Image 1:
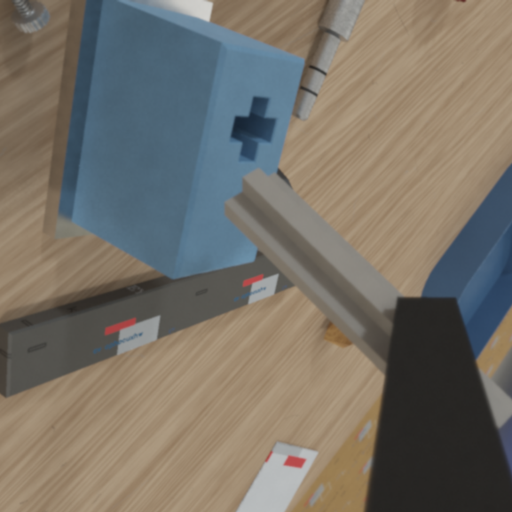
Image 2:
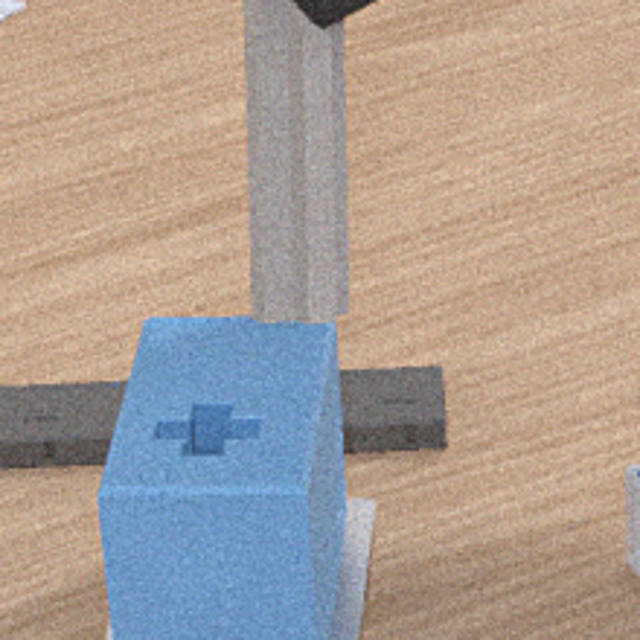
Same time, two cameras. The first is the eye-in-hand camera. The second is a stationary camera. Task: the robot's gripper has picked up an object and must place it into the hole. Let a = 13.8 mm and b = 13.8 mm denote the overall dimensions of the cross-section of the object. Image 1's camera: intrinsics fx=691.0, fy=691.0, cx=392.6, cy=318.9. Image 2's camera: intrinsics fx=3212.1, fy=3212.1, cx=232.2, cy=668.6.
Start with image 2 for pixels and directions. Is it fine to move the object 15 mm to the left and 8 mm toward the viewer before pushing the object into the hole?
Not yet. Tilt the object's tail end 3 degrees to the left and 17 degrees toward the viewer, pivoting on its tip. Twist it 33 degrees clockwise, as seen from its tail end. Then make that move, and push it straight in.

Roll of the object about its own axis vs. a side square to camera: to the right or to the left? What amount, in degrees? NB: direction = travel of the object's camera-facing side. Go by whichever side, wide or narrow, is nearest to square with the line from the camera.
Right, 27 degrees
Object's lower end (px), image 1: (249, 193)
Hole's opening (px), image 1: (254, 130)
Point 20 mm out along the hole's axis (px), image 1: (322, 161)
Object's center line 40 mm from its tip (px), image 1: (377, 318)
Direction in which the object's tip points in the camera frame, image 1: [-0.70, -0.68, 0.21]
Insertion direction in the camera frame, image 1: [-0.83, -0.44, 0.34]
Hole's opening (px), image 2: (207, 427)
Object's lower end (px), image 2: (300, 316)
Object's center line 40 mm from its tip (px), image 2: (294, 38)
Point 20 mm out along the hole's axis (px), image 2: (196, 304)
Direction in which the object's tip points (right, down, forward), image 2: [0.03, 0.96, 0.27]
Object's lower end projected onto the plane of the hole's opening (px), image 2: (305, 394)
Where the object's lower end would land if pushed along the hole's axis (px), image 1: (206, 171)

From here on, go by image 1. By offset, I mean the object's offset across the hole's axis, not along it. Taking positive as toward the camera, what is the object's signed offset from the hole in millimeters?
+10 mm

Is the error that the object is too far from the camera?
No
